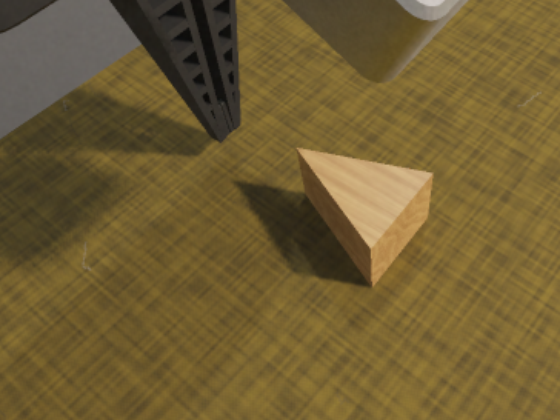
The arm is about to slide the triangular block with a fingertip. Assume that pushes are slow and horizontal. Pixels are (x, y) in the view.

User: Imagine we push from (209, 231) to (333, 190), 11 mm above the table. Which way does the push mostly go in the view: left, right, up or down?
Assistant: right

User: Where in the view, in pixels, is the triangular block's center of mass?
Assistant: (366, 211)

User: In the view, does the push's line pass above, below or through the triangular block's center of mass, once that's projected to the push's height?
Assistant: Above it

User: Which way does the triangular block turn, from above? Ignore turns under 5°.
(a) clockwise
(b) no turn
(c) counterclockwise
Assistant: a
